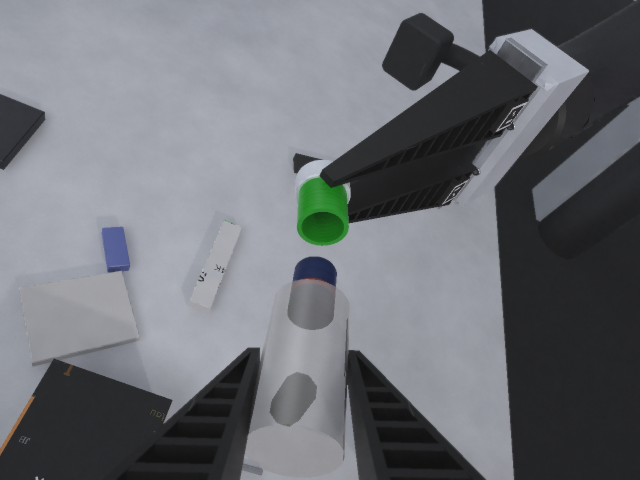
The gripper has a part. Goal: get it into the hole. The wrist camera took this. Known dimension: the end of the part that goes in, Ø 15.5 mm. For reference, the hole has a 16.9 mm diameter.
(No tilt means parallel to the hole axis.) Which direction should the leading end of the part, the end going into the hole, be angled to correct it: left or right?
left

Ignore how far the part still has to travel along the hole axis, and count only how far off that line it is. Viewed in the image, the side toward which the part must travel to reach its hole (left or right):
Right

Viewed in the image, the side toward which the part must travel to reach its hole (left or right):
Right

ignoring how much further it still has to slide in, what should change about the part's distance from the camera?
make it closer

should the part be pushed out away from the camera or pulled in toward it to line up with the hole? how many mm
pulled in toward the camera, 1.1 mm

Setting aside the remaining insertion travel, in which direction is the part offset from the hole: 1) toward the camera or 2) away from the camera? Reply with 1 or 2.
2

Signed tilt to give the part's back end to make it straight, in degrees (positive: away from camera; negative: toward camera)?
+7°
